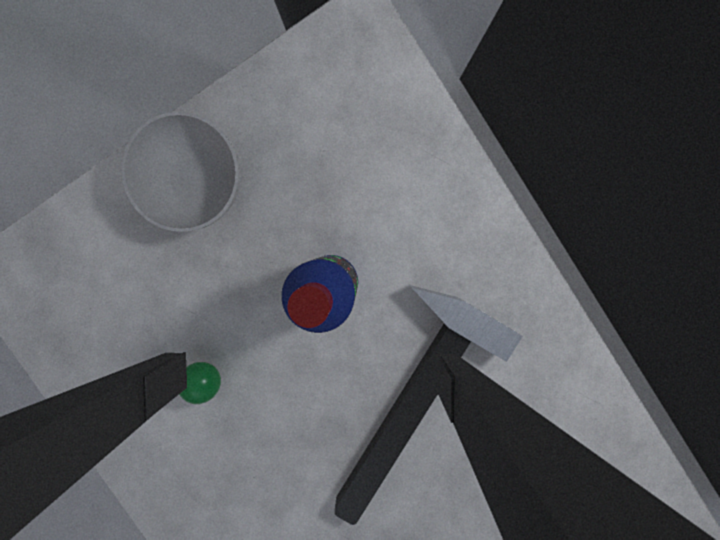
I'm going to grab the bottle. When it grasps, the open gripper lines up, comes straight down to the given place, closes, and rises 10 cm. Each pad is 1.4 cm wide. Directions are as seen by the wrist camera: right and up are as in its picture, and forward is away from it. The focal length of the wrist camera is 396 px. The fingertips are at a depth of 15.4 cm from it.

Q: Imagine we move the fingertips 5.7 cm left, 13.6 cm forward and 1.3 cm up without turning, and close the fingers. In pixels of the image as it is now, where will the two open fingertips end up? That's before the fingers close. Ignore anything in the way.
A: (190, 304) and (322, 305)

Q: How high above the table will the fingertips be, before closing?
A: 13.5 cm

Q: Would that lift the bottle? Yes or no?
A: No
